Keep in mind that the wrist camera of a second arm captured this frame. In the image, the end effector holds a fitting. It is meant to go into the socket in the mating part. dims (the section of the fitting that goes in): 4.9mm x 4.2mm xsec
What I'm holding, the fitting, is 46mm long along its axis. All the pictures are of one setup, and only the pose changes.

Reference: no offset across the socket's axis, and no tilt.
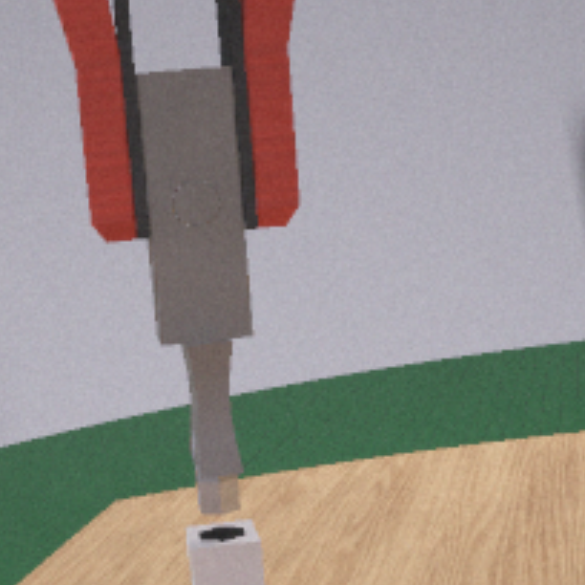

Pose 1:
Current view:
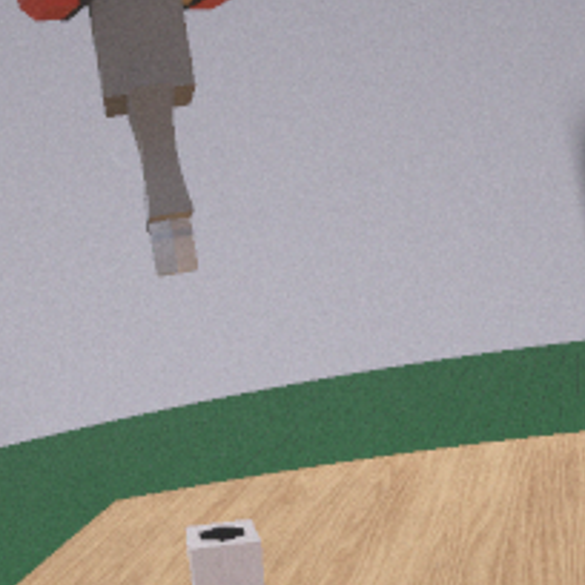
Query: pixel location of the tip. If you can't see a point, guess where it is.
(177, 272)
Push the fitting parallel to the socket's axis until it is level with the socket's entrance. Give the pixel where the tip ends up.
(202, 529)

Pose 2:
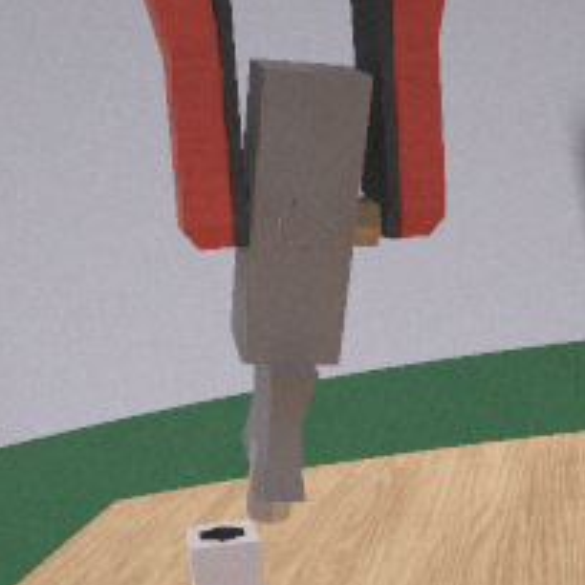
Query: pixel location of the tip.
(267, 513)
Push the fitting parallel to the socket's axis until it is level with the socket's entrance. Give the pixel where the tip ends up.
(269, 537)

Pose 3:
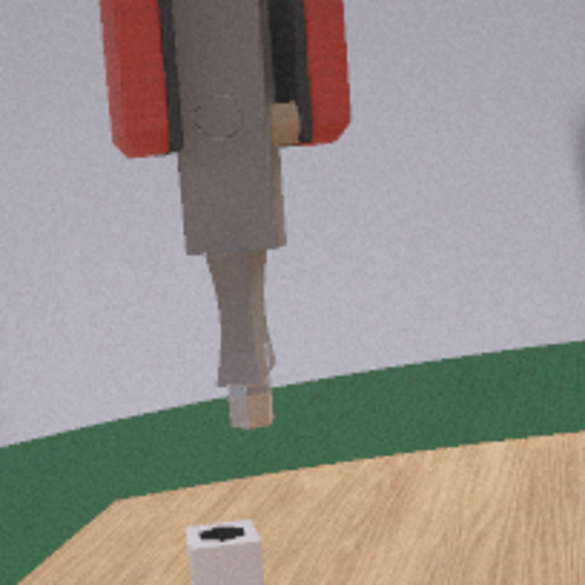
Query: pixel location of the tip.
(252, 423)
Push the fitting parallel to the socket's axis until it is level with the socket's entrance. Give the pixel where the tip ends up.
(260, 523)

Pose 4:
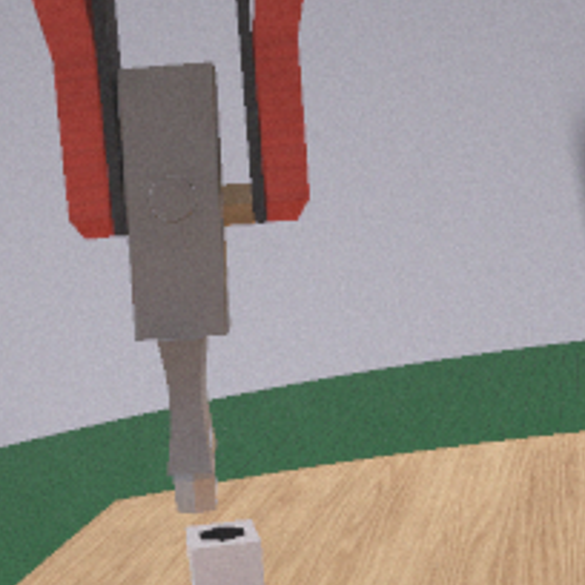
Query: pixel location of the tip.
(197, 508)
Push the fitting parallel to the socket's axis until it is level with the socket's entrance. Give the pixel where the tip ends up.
(200, 537)

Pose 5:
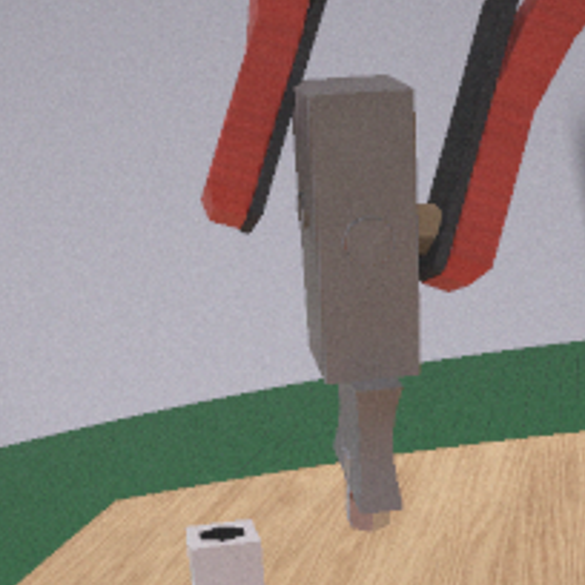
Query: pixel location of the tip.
(368, 520)
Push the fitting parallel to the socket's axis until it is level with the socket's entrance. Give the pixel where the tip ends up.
(368, 527)

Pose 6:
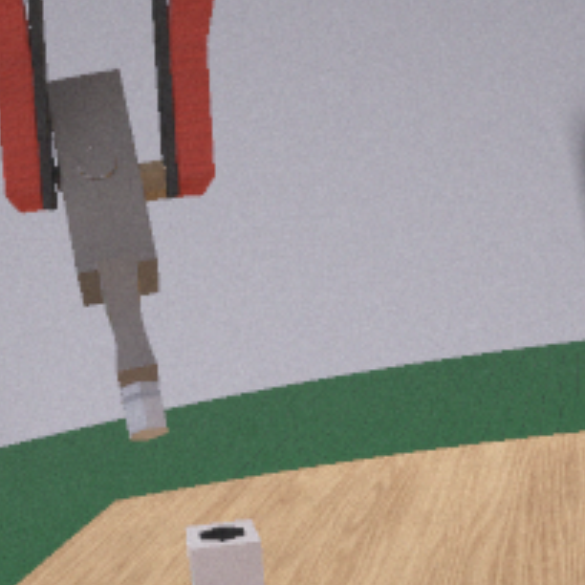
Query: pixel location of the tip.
(148, 434)
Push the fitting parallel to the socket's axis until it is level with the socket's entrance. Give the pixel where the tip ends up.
(158, 522)

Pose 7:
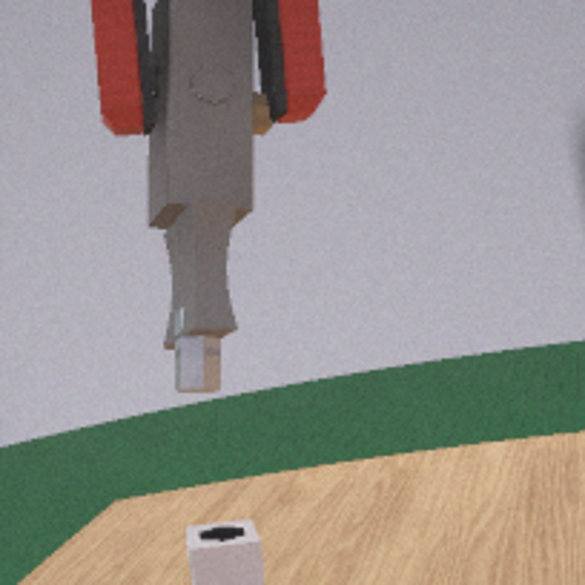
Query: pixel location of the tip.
(198, 391)
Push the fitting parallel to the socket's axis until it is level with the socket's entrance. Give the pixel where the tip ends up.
(211, 533)
